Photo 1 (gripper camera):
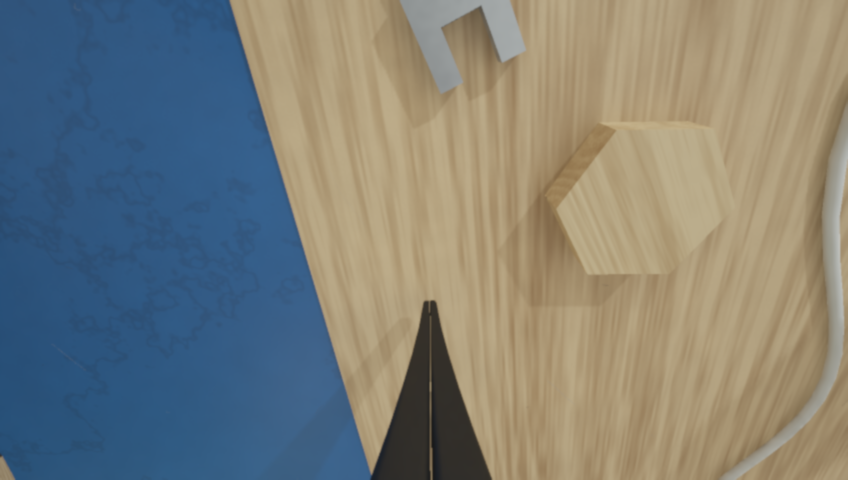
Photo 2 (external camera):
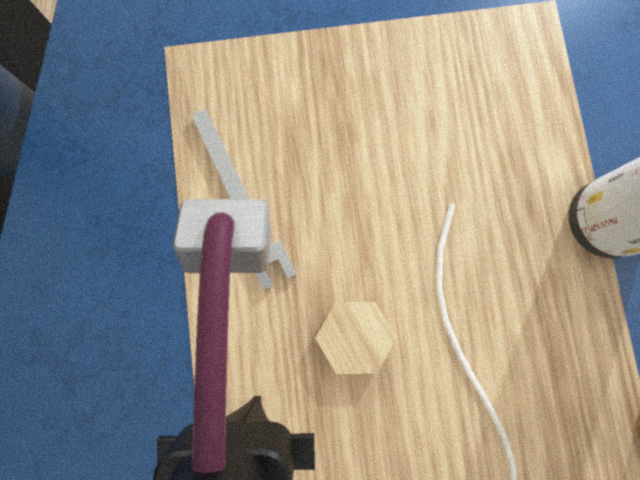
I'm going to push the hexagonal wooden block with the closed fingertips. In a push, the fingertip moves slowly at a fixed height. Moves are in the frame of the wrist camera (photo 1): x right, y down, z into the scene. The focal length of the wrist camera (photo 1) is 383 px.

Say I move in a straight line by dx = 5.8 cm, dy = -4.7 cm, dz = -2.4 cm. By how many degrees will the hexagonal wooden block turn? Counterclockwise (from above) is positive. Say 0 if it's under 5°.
-19
